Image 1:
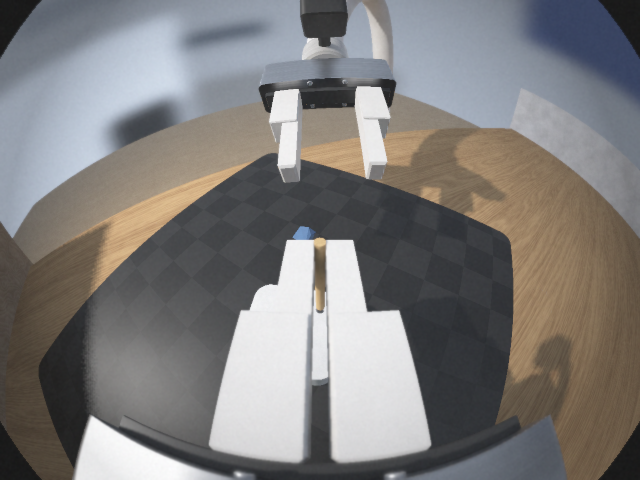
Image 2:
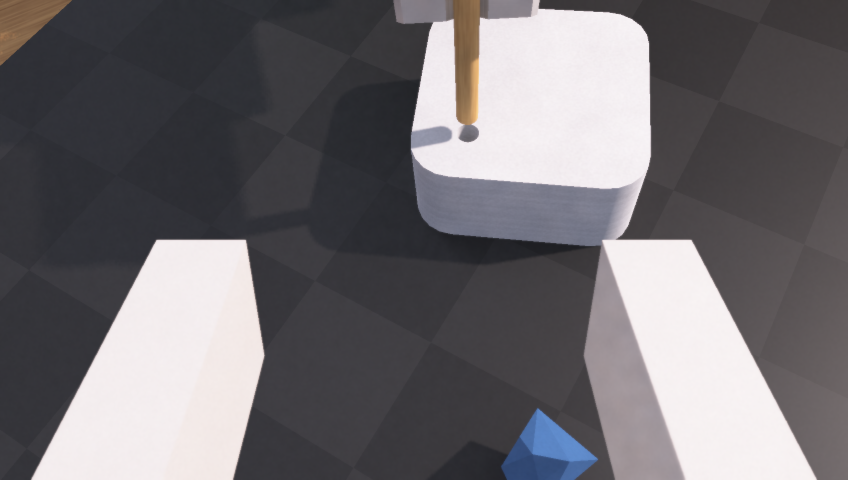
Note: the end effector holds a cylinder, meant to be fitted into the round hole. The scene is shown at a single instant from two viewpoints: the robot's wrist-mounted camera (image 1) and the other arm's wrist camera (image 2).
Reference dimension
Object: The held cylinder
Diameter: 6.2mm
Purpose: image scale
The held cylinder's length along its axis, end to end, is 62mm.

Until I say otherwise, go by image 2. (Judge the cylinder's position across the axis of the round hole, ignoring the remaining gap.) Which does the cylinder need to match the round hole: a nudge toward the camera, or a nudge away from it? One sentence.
It needs a nudge toward the camera.
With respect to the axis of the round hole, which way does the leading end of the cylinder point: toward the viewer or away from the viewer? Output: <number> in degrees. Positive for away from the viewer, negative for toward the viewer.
4
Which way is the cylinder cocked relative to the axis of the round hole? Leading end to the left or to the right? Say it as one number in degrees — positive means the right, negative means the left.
0
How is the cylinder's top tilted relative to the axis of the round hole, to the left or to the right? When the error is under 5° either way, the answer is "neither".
neither
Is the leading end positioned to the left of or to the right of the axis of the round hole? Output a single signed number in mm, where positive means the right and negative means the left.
-0.1
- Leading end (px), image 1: [320, 306]
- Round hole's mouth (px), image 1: [320, 309]
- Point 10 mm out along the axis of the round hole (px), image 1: [320, 303]
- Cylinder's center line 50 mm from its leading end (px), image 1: [320, 258]
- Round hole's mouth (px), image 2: [467, 133]
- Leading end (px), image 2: [467, 115]
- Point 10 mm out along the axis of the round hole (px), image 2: [467, 110]
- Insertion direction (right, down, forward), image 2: [0.06, 0.50, 0.87]
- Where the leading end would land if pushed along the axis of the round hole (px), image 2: [467, 130]
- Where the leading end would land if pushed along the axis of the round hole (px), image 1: [320, 310]
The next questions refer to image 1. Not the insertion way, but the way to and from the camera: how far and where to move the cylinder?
0.9 mm farther from the camera
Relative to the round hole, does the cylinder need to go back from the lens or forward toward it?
Back from the lens, 0.9 mm.
